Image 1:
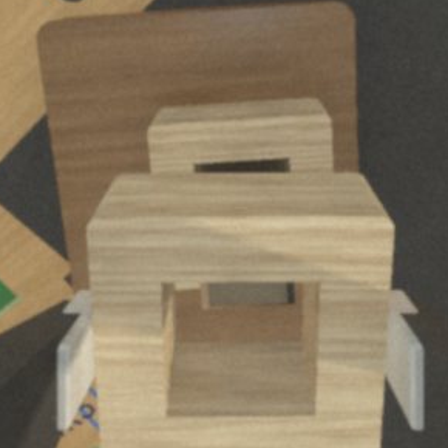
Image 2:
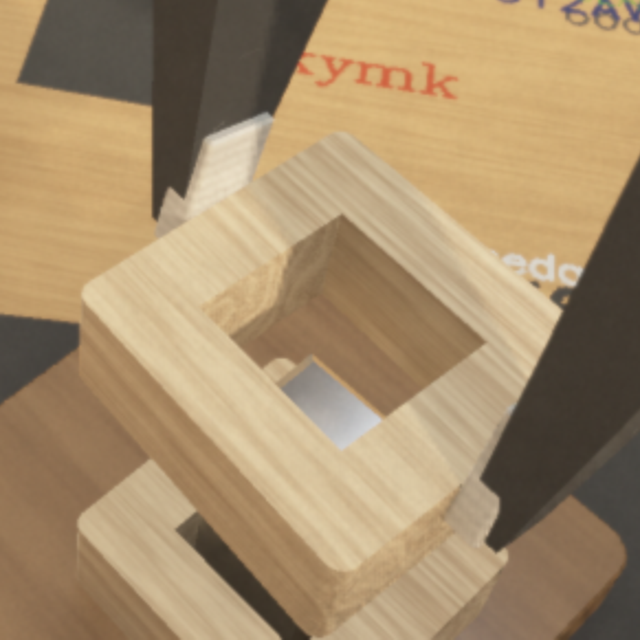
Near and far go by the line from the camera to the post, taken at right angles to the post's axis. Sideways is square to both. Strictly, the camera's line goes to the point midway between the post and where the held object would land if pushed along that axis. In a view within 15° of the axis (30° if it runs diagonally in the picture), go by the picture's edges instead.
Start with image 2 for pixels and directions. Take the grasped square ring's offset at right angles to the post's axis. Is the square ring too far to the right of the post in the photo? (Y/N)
N
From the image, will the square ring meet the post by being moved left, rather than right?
No
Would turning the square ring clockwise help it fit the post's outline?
No.
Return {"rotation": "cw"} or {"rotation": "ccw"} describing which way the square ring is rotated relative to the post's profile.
{"rotation": "cw"}
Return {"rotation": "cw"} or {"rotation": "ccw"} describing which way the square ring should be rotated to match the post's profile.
{"rotation": "ccw"}
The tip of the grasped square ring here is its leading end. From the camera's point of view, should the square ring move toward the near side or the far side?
Toward the near side.
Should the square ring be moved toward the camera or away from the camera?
toward the camera
